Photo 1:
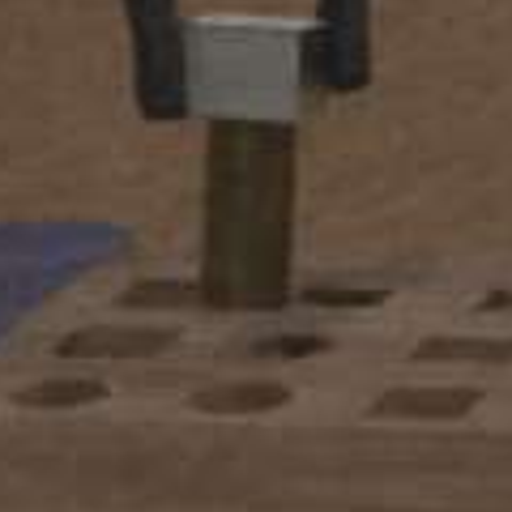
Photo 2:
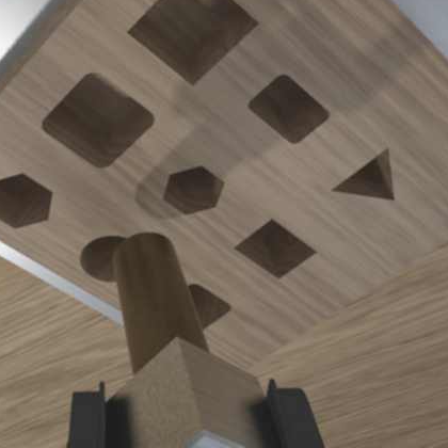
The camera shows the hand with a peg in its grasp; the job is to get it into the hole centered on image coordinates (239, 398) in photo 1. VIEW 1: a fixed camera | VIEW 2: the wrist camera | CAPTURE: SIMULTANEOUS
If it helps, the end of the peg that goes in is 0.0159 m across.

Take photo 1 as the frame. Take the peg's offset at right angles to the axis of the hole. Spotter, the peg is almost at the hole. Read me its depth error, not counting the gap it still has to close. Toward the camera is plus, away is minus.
-16.1 mm
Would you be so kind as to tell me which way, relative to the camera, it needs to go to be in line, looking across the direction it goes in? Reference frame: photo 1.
Toward the camera
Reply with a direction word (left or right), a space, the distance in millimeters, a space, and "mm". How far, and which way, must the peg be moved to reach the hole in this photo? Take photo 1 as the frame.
left 1.7 mm
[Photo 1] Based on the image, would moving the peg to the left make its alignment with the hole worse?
No
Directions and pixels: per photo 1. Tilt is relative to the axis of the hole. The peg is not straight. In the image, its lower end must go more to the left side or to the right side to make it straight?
right
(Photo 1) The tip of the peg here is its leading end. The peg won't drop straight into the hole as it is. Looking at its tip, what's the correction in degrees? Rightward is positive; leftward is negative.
+6°
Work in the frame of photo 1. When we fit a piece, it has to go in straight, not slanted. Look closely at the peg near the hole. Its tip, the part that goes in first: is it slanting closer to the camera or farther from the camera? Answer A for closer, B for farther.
A
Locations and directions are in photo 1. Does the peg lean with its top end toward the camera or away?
away
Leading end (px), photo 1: [243, 304]
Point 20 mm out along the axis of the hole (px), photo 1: [232, 284]
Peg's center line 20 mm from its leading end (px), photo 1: [249, 190]
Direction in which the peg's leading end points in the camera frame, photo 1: [-0.05, 1.00, 0.08]
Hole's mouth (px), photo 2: [112, 259]
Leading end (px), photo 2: [144, 257]
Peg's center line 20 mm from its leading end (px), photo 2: [162, 327]
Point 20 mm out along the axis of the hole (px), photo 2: [112, 324]
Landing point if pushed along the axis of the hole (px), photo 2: [141, 221]
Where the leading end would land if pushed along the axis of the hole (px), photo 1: [247, 371]
